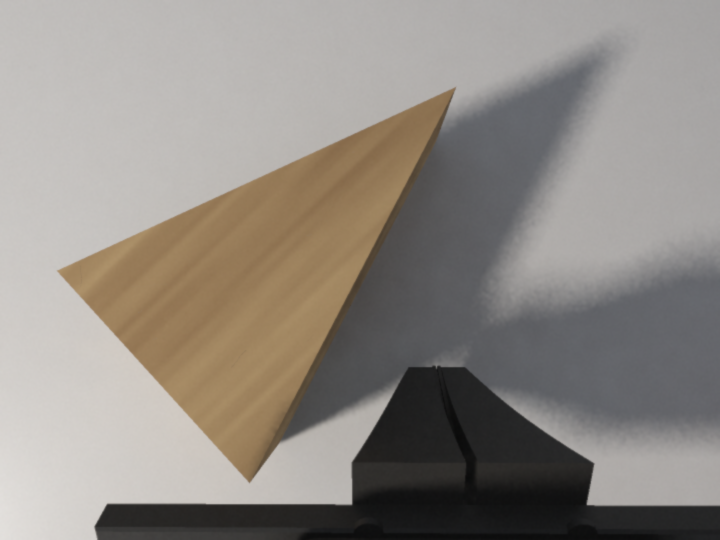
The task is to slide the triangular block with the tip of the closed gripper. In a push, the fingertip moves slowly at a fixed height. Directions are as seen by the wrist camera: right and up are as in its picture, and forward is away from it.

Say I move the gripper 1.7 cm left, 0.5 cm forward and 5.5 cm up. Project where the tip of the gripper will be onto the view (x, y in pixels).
[369, 177]

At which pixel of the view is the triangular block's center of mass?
[271, 282]

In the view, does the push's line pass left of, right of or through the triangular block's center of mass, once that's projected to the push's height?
Right of it

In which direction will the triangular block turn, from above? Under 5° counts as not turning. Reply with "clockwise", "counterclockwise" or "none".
counterclockwise
